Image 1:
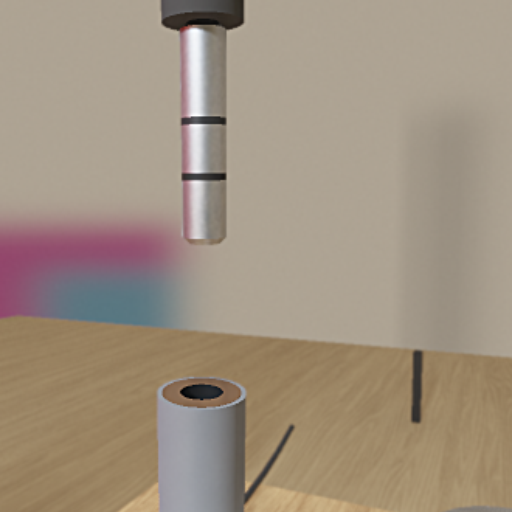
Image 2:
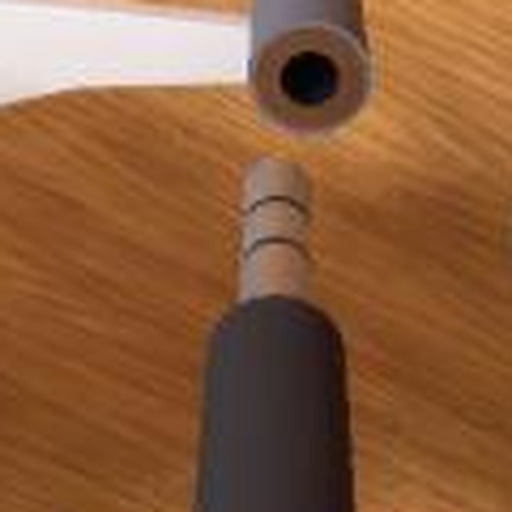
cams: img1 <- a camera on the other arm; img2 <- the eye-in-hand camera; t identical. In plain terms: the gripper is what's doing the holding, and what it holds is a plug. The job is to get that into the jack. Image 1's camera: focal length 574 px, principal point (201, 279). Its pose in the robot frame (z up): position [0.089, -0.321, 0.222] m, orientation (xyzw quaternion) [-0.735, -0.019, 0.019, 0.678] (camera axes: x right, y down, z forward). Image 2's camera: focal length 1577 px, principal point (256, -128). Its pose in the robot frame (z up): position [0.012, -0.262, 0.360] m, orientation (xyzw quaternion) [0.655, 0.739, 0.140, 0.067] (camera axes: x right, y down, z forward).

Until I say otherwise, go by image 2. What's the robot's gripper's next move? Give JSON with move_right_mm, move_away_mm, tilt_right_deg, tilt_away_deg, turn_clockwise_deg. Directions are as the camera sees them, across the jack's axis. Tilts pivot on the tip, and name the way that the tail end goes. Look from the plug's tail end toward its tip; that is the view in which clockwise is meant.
{"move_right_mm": 3.6, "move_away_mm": 0.0, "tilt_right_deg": 0, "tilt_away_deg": 1, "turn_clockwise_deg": 0}
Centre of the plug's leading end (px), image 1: (204, 243)
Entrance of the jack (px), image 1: (201, 391)
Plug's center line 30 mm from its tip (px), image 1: (202, 22)
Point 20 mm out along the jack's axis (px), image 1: (201, 267)
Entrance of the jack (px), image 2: (309, 78)
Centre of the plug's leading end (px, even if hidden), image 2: (278, 181)
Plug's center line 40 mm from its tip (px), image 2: (275, 433)
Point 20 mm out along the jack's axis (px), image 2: (314, 161)
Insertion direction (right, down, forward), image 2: [0.01, -0.29, 0.96]
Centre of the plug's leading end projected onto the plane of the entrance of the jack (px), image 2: (277, 79)
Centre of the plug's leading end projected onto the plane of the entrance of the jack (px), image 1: (204, 400)
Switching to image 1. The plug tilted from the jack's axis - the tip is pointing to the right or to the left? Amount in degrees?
Right, 1°
